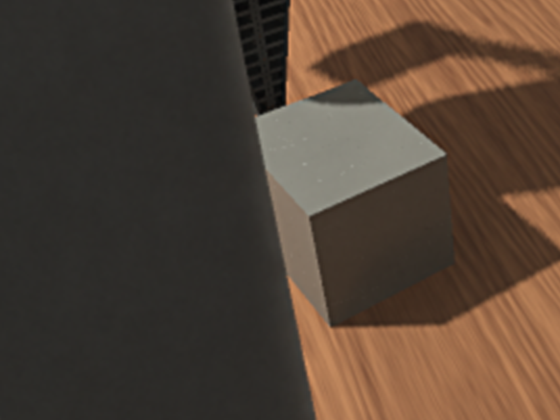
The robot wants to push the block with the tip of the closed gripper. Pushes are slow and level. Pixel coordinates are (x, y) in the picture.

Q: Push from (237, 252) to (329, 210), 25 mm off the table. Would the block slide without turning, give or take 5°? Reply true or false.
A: true
